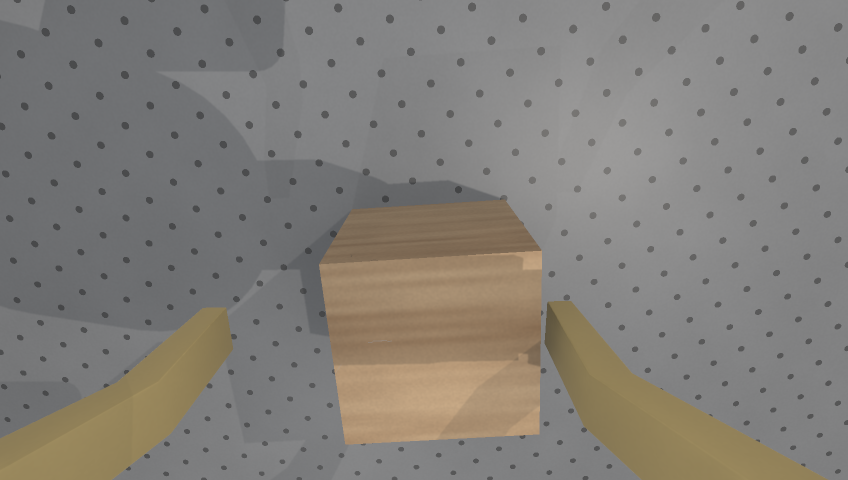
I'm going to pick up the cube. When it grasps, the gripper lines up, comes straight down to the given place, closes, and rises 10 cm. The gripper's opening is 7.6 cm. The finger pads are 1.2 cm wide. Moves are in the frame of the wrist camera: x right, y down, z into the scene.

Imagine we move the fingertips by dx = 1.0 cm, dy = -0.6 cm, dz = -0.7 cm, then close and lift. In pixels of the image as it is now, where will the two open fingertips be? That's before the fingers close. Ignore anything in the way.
[261, 307] and [599, 301]

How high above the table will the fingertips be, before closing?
3.9 cm

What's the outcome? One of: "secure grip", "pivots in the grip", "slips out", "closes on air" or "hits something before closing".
secure grip

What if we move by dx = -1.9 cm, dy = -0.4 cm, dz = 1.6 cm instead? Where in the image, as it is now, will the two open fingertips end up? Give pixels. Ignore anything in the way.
[185, 303] and [462, 298]

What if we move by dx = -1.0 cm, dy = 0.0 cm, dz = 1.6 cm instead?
[217, 318] and [494, 312]

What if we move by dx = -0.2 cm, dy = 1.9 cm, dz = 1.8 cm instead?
[249, 385] and [521, 380]

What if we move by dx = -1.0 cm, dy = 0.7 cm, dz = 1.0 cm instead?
[208, 347] and [499, 341]
